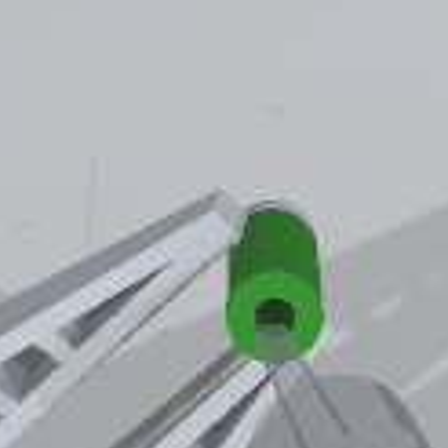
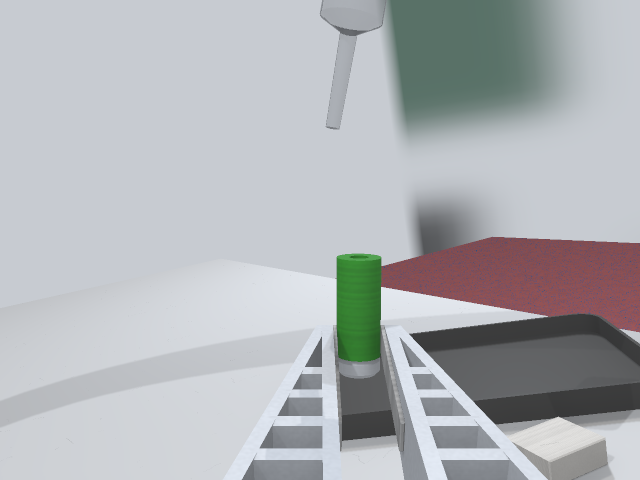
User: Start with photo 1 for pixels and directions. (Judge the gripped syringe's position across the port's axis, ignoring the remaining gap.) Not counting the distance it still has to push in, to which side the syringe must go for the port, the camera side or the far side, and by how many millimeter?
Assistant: To the far side, 7.7 mm.
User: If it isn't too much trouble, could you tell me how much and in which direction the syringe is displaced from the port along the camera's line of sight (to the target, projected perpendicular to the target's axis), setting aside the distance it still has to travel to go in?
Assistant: 7.7 mm toward the camera
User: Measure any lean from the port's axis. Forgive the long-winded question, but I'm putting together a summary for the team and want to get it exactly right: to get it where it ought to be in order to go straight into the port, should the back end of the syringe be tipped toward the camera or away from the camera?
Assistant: Toward
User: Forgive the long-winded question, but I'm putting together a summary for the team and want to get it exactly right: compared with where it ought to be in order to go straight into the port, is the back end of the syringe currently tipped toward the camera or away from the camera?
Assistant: Away
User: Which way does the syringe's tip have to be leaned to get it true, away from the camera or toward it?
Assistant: Away
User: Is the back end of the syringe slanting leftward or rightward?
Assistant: It slants rightward.
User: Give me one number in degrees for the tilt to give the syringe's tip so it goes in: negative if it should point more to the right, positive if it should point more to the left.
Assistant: -11°
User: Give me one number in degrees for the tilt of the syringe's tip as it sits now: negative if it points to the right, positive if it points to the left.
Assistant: +11°
